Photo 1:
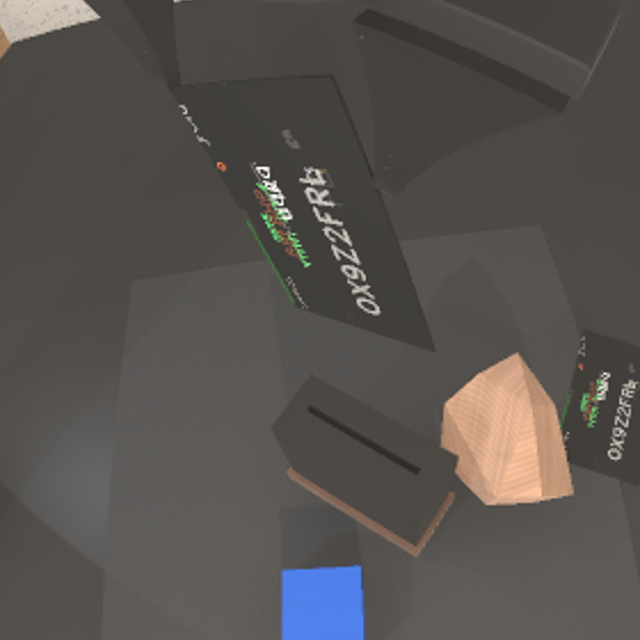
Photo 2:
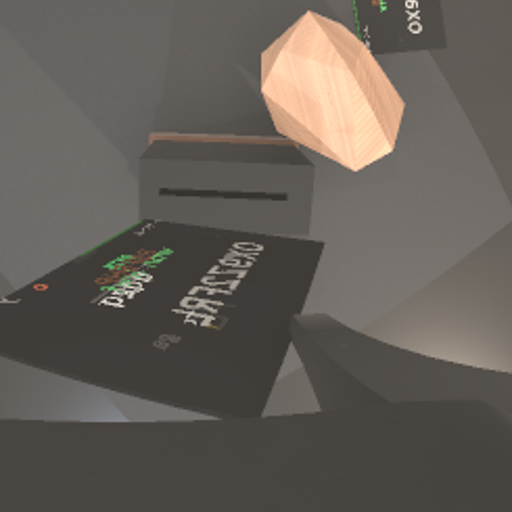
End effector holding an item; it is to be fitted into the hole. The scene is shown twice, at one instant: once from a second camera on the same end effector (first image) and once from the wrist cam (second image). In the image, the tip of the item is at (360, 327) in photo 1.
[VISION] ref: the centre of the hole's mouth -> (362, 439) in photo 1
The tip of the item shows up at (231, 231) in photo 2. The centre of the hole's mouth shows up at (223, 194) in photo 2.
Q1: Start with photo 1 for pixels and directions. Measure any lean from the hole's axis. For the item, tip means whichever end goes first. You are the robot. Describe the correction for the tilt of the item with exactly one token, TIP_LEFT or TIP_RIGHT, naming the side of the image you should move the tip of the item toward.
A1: TIP_LEFT
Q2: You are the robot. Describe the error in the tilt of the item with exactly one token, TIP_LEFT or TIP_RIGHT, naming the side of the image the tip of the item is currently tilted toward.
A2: TIP_RIGHT
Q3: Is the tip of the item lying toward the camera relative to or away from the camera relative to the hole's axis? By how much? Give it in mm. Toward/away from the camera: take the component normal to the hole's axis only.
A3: away, 6 mm
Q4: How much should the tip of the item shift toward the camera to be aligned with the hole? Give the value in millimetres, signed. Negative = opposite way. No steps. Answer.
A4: 6
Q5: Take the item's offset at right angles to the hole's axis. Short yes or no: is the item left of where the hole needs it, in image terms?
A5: No
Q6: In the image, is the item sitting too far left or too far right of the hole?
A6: Right
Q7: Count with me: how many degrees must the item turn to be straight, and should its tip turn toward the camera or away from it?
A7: 12 degrees, away from the camera.
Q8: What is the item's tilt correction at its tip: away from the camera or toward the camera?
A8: The tip needs 12° away from the camera.
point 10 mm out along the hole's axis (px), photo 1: (360, 430)
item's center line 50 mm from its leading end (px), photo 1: (299, 201)
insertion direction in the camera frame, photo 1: [0.19, 0.51, 0.84]
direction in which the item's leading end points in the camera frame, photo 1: [0.40, 0.62, 0.67]
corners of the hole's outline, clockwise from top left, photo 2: (158, 188), (287, 193), (287, 200), (158, 195)
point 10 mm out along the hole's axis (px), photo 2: (223, 200)
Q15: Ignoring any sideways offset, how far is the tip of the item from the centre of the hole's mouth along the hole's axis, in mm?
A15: Hard to tell from this far: roughly 66 to 92 mm. A closer look would settle it.
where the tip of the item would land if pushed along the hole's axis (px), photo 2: (225, 176)
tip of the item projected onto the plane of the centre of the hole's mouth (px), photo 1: (373, 424)
